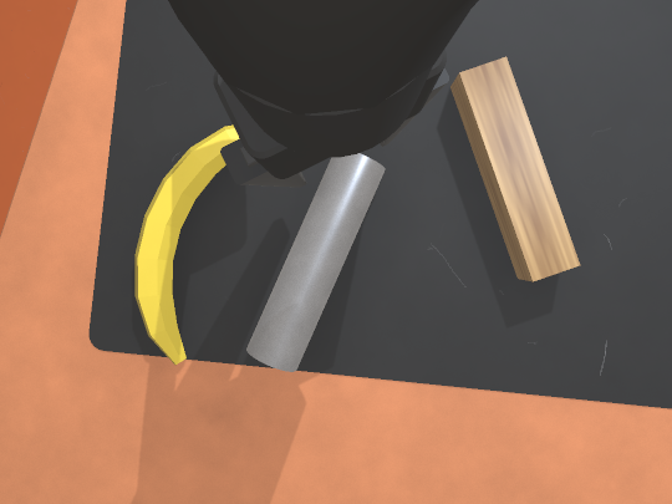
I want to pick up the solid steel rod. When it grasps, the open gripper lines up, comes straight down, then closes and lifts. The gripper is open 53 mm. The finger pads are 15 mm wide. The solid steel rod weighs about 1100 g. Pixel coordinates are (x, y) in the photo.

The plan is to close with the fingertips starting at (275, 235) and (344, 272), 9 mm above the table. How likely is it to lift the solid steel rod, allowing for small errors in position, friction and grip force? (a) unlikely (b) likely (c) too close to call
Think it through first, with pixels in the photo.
Way in: clear.
The fingers overlap it by 27 mm from their tips.
Width at the pads: 36 mm
Once gripped, the pads press on it head-on.
Weight: about 1100 g
Center of mass: (316, 258), 1 mm horizontally from the middle of where it's gripped
The pads can hold that.
Answer: b
